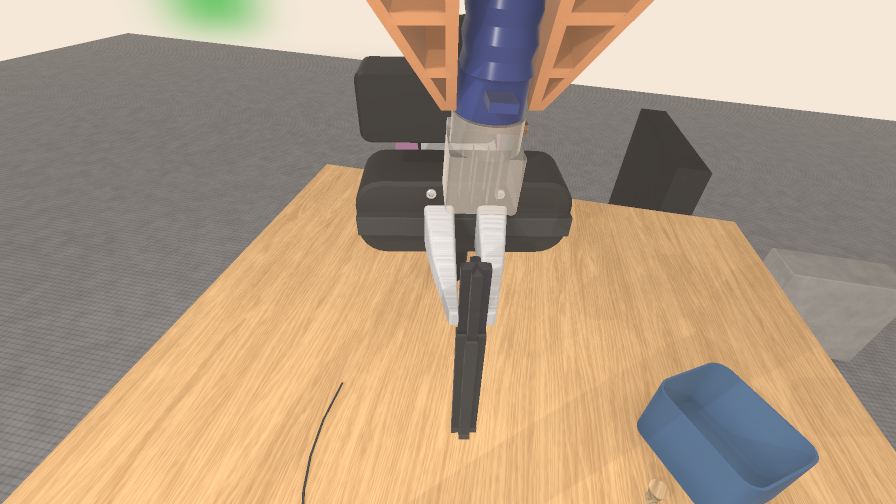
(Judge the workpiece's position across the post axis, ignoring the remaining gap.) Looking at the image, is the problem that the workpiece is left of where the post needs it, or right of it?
It's left of it.
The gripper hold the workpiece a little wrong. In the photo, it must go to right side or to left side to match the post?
Right side
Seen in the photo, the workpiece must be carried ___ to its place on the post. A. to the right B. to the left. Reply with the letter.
A
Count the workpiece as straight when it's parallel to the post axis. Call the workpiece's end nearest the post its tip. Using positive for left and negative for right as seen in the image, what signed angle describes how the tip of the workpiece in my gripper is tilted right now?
3°
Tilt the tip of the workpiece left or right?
Right
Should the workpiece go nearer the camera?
Yes
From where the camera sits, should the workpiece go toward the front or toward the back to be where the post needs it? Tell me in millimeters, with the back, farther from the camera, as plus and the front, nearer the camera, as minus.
-3.6 mm
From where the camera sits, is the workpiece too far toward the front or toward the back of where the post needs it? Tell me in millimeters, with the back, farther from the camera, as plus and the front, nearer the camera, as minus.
+3.6 mm
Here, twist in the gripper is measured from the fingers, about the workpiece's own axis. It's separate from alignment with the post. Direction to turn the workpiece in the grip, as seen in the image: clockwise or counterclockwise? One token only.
clockwise
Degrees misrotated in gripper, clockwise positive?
-3°
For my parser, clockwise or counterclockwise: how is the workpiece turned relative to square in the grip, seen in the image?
counterclockwise
